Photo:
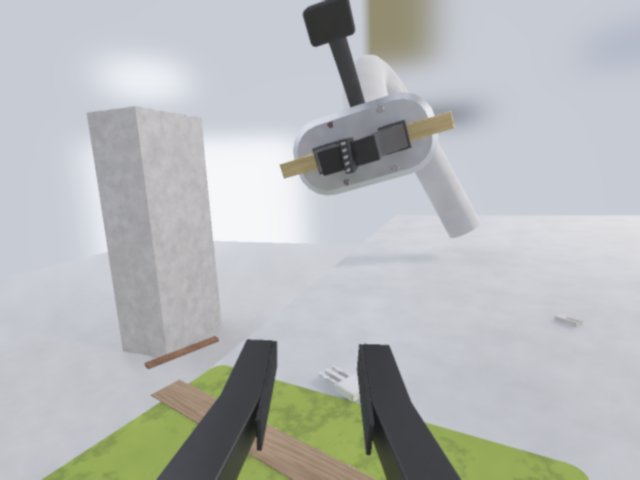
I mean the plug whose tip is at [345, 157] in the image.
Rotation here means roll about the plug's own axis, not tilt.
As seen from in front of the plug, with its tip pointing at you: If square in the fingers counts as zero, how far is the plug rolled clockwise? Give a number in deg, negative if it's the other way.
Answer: 5
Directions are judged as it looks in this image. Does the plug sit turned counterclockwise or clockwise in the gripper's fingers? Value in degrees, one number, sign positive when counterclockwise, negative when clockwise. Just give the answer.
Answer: -5
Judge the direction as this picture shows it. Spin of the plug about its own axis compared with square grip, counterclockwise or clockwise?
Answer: Clockwise
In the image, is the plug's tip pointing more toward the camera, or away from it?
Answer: Toward
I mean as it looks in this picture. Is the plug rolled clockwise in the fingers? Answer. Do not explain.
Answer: Yes
